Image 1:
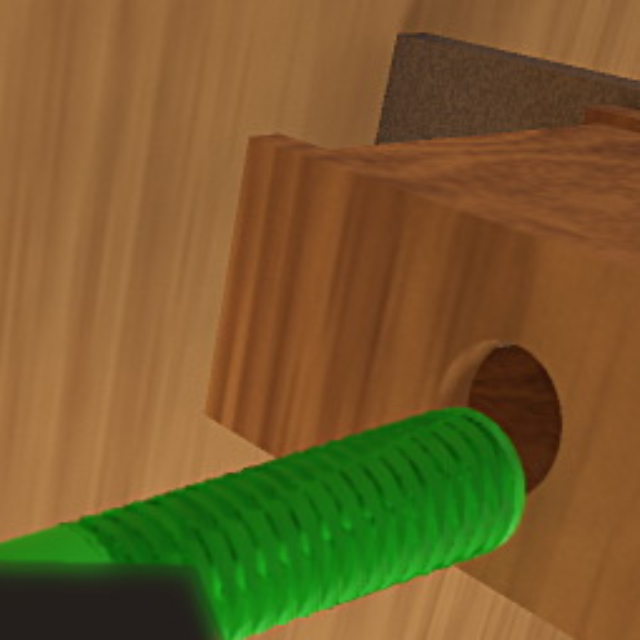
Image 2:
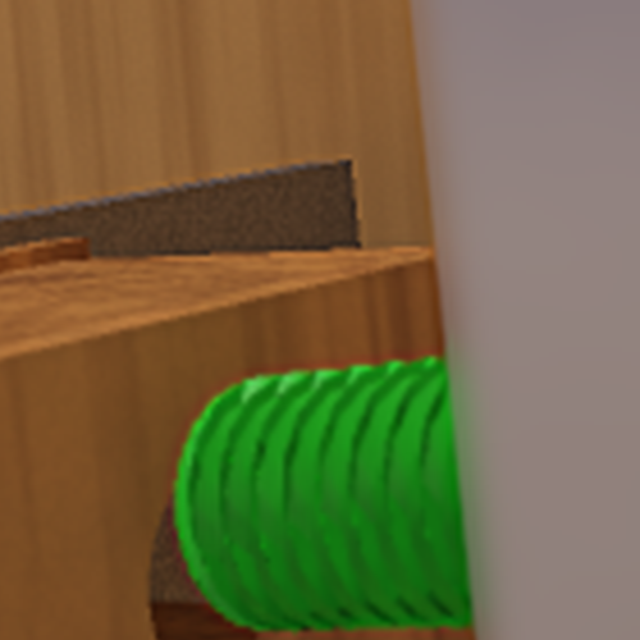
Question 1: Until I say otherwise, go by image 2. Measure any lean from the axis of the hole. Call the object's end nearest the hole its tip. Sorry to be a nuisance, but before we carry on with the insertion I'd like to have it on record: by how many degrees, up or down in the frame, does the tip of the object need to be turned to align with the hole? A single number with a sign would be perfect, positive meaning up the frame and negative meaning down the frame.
+4°

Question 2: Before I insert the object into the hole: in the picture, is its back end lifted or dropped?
Lifted

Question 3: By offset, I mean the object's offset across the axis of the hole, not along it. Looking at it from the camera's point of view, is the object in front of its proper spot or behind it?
front

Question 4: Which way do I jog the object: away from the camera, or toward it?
away

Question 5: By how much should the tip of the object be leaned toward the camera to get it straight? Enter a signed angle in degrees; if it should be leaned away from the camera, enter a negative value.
4°

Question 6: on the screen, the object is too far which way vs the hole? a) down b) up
b

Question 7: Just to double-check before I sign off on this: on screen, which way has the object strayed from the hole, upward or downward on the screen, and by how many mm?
Upward, 5.5 mm
